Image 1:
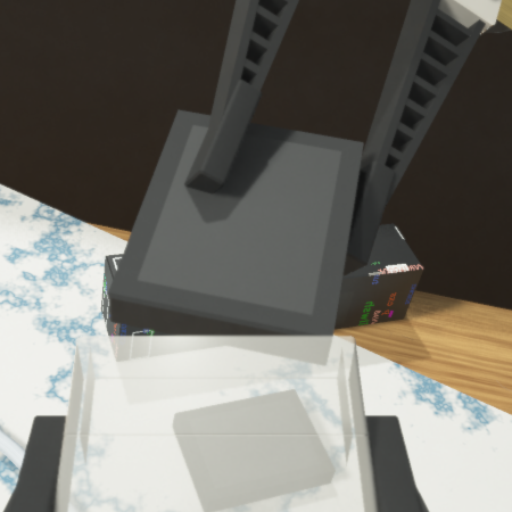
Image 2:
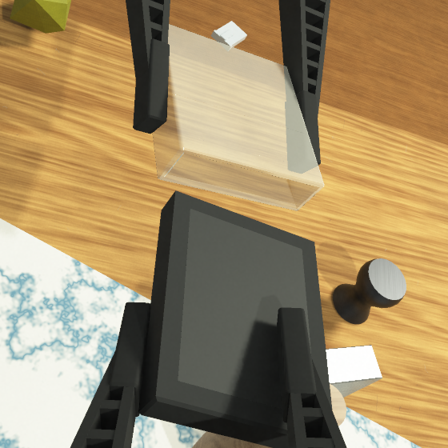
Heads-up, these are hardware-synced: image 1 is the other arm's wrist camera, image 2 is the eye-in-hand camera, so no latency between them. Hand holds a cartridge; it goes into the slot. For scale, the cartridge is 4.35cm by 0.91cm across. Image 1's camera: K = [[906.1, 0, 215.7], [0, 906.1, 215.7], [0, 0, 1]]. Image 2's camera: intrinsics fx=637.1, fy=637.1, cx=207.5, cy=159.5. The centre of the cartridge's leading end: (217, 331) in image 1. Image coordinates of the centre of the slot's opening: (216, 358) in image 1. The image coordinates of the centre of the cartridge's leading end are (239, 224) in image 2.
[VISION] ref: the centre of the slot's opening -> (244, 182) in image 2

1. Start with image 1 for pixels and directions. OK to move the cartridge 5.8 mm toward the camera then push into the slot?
Not yet. Tilt the cartridge's rear end 12.3 degrees left, pivoting on its leading end. Turn it 2.7 degrees clockwise, as seen from its rear end. Then make that move, and slide it straight in.
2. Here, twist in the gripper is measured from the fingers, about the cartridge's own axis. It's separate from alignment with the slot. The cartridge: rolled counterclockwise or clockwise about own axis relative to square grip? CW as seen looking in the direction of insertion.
Clockwise
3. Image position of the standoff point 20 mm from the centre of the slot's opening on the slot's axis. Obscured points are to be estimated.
(216, 274)
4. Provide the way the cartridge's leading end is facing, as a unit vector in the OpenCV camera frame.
[-0.21, 0.71, -0.67]
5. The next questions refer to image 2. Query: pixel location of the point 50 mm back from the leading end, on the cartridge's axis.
(239, 398)
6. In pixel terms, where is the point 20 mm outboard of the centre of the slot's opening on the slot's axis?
(258, 243)
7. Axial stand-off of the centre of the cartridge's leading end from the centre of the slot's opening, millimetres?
10.4 mm
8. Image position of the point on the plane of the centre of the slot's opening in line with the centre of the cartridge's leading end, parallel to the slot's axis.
(233, 194)
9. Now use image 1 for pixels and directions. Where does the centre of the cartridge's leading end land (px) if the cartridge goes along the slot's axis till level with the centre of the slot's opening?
(217, 377)
